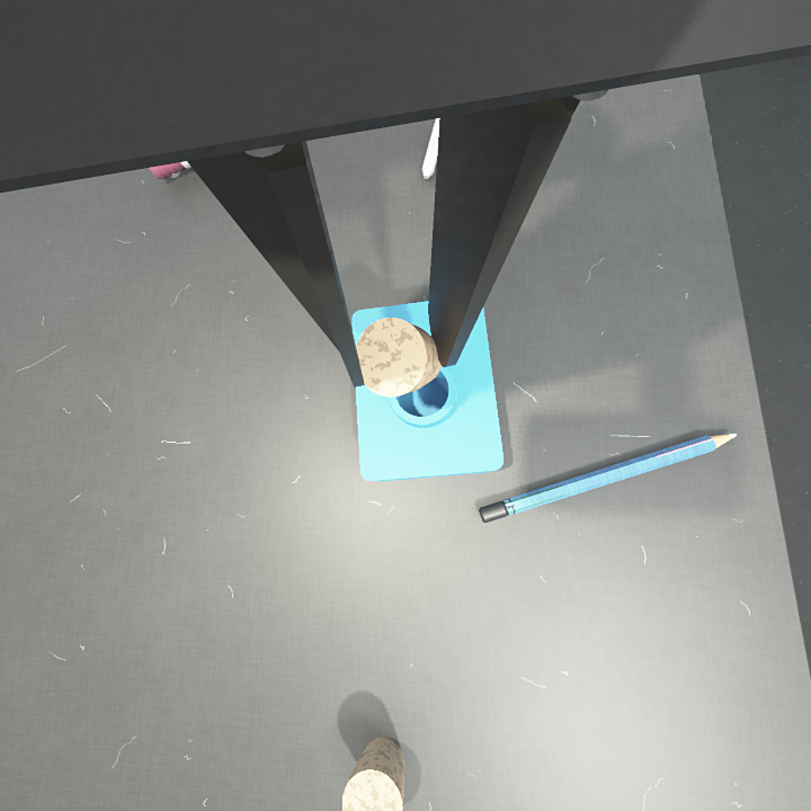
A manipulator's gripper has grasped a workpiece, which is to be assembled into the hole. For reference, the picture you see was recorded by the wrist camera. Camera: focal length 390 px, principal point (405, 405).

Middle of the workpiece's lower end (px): (417, 358)
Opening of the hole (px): (421, 390)
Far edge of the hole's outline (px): (414, 365)
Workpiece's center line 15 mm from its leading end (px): (403, 358)
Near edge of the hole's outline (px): (429, 415)
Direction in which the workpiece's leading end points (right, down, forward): [0.37, -0.10, 0.92]
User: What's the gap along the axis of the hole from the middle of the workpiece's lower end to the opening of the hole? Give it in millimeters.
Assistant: Hard to tell from nearly end-on: roughly 23 to 42 mm. A look from the side would help.
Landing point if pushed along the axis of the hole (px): (423, 379)
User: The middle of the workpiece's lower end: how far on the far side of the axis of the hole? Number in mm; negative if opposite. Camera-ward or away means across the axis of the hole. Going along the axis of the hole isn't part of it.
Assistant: 5
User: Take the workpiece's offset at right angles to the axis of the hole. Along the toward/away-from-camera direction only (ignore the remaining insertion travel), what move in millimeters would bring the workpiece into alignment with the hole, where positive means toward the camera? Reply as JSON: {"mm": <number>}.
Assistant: {"mm": 5}
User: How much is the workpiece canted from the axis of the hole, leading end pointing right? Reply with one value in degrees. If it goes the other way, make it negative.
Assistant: 19.5
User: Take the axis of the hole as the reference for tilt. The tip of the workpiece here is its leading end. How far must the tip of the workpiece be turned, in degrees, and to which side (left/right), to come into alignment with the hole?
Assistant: 19.5 degrees, left
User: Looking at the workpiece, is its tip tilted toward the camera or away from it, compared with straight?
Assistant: away
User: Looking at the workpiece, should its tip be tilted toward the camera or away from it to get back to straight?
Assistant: toward
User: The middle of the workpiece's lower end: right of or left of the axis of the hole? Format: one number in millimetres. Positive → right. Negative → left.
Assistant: 2
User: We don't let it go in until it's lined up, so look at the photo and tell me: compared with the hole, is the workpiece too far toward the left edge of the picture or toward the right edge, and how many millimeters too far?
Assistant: Toward the right edge, 2 mm
